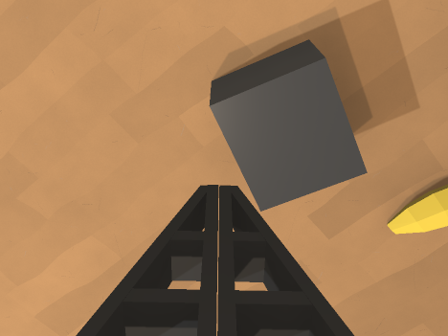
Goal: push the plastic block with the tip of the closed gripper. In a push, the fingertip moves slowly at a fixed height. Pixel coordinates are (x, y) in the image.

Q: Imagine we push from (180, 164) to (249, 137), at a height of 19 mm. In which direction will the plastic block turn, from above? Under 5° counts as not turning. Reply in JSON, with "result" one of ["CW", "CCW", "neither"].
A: {"result": "neither"}

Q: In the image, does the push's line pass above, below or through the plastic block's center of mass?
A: Through it

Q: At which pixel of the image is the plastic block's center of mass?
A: (285, 124)

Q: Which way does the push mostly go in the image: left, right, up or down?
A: right
